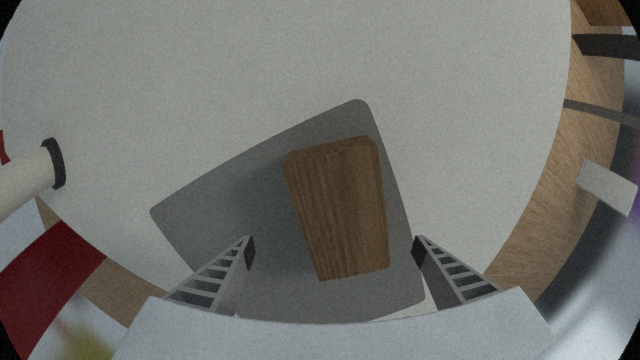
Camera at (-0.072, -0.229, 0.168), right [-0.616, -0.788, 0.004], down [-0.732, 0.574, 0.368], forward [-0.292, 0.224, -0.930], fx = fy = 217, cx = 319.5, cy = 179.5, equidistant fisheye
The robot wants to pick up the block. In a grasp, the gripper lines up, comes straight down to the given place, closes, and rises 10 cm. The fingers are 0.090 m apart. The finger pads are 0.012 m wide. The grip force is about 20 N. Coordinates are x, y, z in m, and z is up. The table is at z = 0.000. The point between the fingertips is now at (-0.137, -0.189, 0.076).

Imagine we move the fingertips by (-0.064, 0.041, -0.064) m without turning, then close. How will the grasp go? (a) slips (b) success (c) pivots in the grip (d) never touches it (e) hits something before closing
a

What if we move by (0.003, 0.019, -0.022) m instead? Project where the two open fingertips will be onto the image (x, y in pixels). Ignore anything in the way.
(241, 234) and (375, 237)

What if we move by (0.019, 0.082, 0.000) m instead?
(170, 271) and (284, 288)

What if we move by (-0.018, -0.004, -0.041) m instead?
(290, 223) and (407, 222)
